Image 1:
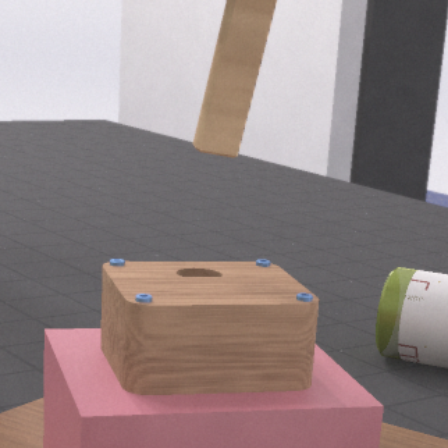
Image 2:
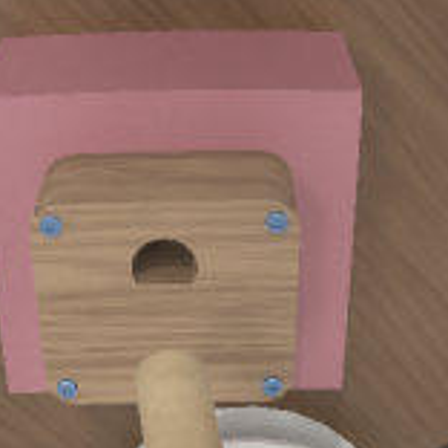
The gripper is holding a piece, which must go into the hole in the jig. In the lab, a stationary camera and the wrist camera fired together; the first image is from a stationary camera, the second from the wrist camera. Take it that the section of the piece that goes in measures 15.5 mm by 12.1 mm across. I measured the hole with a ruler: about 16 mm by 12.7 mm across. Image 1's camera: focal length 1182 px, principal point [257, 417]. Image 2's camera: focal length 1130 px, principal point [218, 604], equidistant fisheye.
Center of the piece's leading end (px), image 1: [214, 151]
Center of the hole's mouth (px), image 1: [199, 273]
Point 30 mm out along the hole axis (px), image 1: [204, 186]
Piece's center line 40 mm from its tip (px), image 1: [244, 30]
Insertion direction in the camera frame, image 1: [-0.07, 0.94, 0.35]
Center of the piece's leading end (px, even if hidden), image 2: [170, 372]
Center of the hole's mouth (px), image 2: [164, 268]
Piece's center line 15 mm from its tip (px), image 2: [179, 423]
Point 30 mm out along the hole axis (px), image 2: [160, 334]
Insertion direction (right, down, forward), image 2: [-0.01, -0.72, 0.69]
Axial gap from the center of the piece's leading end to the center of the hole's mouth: 42 mm
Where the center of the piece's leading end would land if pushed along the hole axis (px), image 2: [175, 275]
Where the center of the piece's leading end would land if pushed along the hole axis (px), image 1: [207, 275]
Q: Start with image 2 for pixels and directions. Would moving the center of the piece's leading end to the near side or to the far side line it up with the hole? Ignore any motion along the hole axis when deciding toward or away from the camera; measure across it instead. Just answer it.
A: Near side
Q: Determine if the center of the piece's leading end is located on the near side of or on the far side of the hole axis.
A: Far side
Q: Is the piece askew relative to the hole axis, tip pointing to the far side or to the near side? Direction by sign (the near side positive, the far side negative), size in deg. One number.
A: 9
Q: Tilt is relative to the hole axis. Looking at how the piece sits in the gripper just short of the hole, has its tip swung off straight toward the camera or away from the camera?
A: Its tip has swung 9° toward the camera.
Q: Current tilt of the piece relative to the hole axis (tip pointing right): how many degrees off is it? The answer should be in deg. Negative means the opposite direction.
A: -9
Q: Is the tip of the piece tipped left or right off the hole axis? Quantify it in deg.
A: Left, 9 degrees
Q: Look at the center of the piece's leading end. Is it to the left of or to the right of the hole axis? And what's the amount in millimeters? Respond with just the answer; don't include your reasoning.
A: Right, 3 mm
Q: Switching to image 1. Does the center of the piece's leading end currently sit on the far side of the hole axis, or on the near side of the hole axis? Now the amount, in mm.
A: Near side, 1 mm
